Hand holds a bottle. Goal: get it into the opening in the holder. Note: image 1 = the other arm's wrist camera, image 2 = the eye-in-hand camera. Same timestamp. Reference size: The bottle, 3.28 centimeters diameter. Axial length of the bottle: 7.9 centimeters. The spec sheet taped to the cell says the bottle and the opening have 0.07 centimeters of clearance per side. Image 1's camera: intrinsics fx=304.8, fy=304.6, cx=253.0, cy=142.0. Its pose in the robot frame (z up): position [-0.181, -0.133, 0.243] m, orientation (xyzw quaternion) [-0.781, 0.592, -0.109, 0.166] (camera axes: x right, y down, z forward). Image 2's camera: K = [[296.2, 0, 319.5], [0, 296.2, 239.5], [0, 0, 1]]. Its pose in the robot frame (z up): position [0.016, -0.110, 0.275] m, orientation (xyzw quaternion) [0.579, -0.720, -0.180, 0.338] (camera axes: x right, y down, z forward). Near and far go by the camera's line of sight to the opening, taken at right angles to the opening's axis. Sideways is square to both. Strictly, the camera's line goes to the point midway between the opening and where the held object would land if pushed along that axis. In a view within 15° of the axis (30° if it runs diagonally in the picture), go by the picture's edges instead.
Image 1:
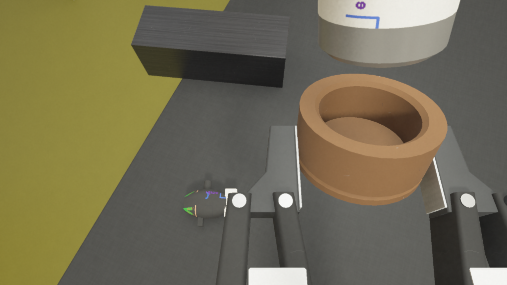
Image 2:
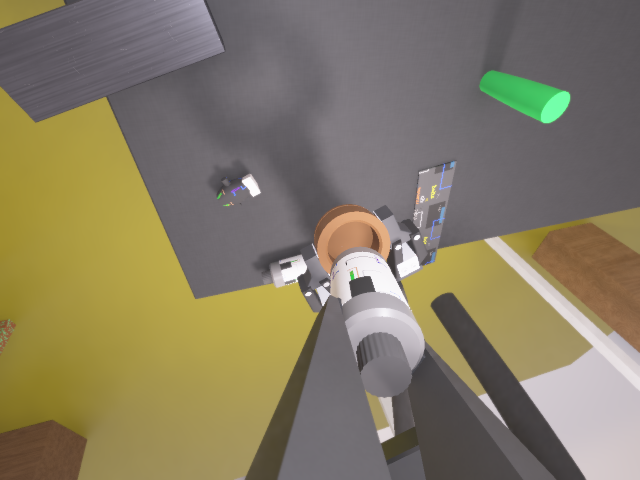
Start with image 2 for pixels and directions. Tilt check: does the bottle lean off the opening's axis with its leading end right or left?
Right

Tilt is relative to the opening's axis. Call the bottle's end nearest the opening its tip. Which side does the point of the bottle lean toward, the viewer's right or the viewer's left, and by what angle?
The viewer's right, 6°

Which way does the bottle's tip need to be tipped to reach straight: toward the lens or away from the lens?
Toward the lens, by 5°.

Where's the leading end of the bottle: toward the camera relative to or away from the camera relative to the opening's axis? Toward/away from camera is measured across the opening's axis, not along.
Away

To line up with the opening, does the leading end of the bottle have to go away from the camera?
No
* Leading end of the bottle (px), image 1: (378, 45)
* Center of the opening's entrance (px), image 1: (369, 108)
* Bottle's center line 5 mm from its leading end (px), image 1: (380, 27)
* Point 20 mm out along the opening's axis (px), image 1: (386, 54)
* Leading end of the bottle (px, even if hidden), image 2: (358, 272)
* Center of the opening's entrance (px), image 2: (354, 247)
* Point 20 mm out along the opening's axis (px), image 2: (361, 260)
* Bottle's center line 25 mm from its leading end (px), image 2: (364, 293)
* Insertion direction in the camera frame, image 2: [-0.11, -0.32, 0.94]
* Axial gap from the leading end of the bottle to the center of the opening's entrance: 25 mm
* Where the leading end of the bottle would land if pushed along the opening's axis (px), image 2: (349, 256)
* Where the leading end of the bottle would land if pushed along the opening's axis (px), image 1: (358, 116)

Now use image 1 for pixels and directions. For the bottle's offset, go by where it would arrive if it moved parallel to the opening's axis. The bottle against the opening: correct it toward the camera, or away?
away

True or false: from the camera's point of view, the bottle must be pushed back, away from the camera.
True
